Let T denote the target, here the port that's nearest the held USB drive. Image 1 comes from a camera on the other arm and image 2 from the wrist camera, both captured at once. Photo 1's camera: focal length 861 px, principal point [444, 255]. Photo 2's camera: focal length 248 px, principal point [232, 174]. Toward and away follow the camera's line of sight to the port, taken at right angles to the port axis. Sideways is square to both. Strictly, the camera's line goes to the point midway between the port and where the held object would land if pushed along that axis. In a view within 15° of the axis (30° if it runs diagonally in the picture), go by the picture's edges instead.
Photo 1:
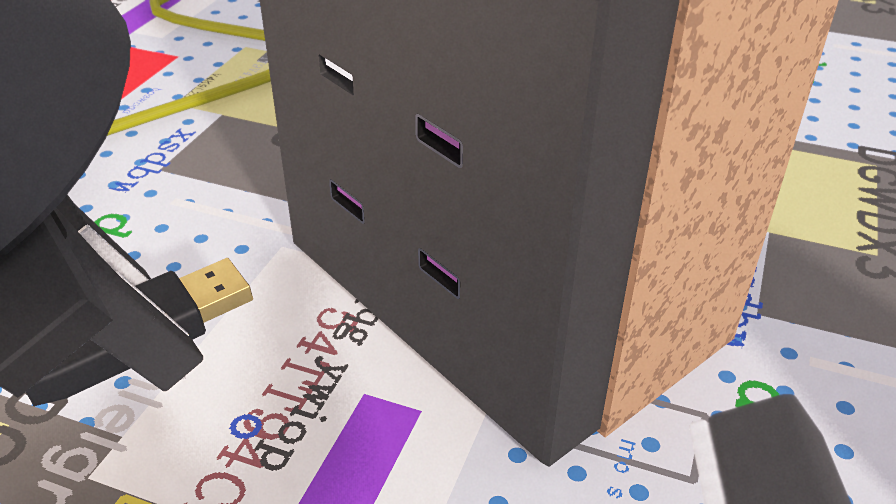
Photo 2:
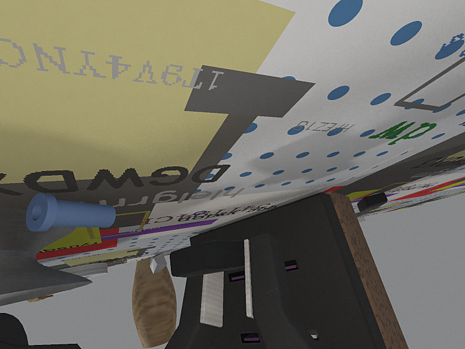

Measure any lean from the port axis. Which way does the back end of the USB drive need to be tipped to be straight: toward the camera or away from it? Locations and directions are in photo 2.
The back end needs to be tipped away from the camera.

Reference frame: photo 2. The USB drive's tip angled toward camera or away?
away

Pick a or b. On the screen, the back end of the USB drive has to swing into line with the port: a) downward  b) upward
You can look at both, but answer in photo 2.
a

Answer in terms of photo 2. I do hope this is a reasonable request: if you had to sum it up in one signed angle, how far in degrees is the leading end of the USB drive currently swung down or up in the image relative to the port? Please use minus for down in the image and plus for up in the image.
-3°

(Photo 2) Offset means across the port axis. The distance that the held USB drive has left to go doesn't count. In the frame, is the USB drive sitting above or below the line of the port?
Above

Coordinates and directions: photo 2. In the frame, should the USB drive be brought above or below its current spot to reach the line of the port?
Below

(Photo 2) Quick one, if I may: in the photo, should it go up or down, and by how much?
Down, 9 mm
